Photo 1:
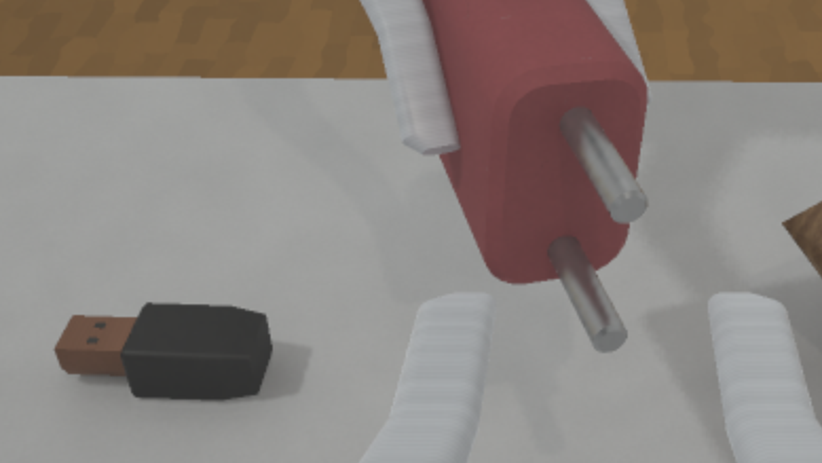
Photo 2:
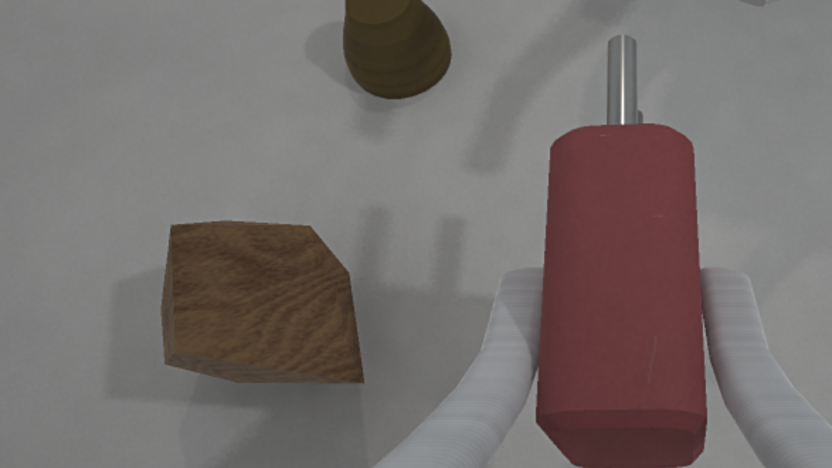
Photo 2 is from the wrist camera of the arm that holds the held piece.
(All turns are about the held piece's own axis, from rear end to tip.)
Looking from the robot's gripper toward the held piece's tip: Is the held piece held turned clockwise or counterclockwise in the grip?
counterclockwise

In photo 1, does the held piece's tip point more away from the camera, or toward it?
toward
